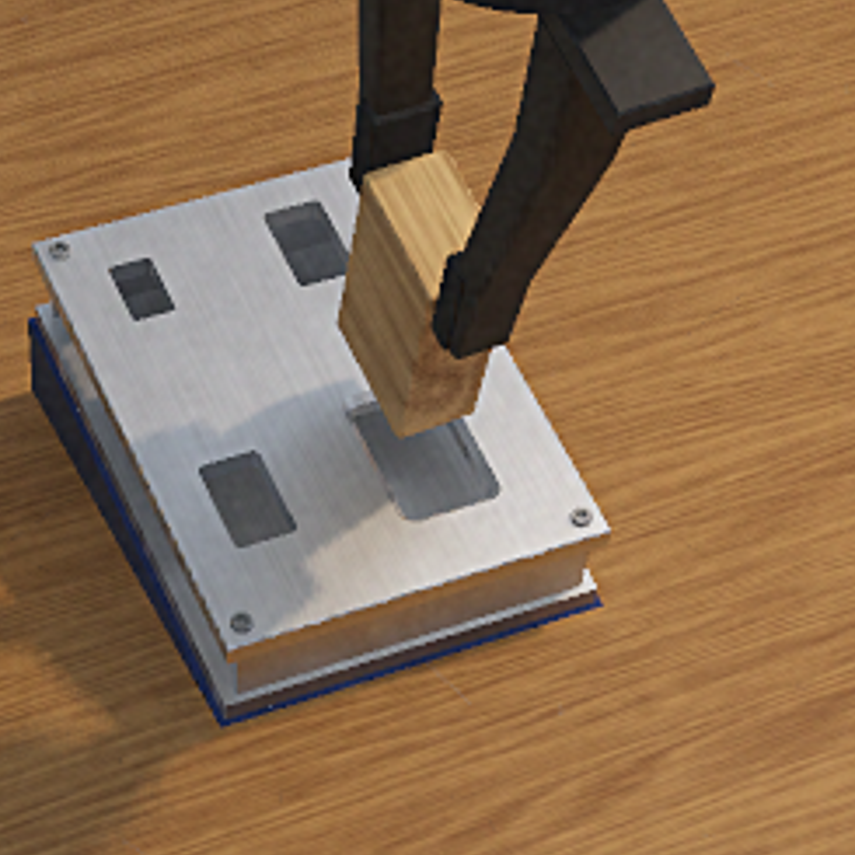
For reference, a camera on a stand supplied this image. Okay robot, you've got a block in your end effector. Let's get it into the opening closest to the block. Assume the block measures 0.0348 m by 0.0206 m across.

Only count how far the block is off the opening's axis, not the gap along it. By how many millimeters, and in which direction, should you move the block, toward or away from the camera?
7.9 mm toward the camera
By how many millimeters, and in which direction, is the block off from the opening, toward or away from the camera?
7.9 mm away from the camera
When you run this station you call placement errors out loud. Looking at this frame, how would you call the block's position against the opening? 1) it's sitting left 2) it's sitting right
1
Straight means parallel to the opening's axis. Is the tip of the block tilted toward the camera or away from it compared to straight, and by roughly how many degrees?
Away from the camera, 6°
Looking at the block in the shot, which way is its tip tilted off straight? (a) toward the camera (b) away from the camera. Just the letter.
b
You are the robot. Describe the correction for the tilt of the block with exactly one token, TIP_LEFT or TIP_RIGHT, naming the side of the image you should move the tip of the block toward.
TIP_RIGHT
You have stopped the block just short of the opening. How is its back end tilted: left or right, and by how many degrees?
Right, 4°
